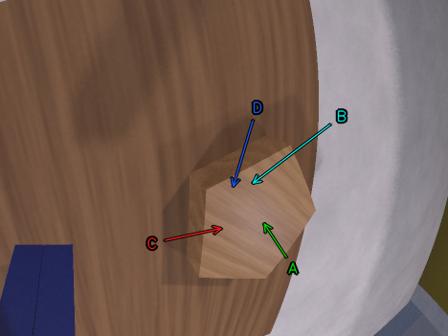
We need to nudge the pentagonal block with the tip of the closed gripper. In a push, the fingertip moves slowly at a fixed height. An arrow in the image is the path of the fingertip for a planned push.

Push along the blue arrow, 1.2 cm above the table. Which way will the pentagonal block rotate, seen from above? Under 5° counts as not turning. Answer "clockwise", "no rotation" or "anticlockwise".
anticlockwise

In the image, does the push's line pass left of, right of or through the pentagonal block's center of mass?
Left of it

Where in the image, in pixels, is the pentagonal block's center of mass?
[251, 215]
